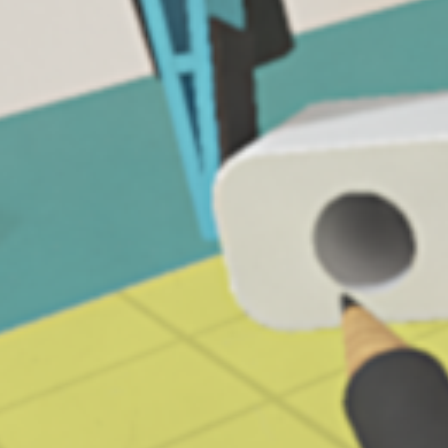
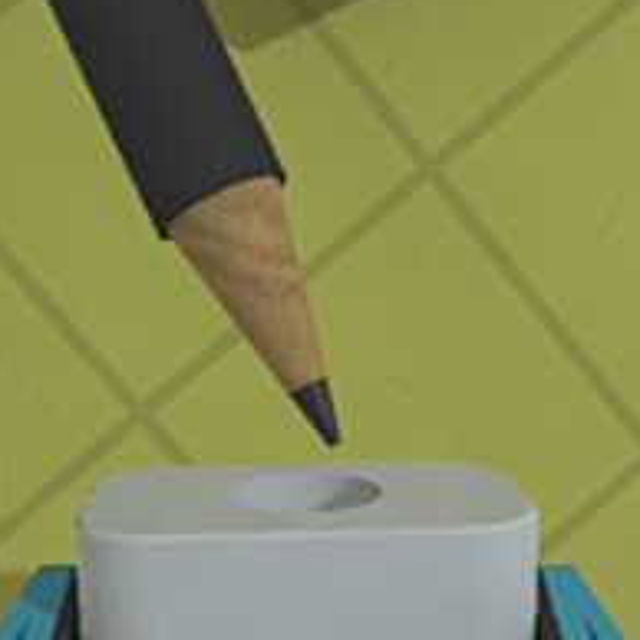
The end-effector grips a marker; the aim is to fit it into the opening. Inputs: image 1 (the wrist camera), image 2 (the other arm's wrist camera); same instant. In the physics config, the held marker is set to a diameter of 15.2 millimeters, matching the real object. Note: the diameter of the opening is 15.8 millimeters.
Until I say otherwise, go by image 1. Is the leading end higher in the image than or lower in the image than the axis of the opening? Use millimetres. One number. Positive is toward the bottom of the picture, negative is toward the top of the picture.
7.4
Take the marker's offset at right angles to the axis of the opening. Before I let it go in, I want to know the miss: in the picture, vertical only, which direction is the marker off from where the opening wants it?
Down
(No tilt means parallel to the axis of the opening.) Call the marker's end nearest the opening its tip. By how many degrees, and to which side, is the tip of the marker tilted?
25° to the left
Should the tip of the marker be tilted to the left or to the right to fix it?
The tip should be tilted to the right.
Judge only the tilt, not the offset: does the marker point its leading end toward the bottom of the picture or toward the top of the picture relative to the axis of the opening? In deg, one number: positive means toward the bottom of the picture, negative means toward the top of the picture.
-12
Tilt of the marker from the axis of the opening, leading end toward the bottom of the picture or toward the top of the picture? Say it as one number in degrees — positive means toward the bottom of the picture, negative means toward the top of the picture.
-12
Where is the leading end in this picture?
[344, 297]
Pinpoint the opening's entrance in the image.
[364, 243]
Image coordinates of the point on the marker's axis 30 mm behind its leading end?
[401, 403]
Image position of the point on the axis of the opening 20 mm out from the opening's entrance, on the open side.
[335, 281]
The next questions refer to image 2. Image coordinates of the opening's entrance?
[304, 491]
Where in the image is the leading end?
[335, 445]
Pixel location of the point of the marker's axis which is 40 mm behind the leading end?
[175, 107]
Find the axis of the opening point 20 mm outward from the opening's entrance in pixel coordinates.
[302, 291]
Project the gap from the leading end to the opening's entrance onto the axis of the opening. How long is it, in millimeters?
3.1 mm
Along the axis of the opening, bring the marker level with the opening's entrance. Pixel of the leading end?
[336, 474]
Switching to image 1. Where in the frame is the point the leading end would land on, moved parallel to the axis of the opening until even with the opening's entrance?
[348, 291]
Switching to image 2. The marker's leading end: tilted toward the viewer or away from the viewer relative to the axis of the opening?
Toward
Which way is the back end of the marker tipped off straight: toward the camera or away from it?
The back end is tipped away from the camera.
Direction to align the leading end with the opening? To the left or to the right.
Left
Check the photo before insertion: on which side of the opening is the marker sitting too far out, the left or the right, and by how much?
The right, 3.3 mm
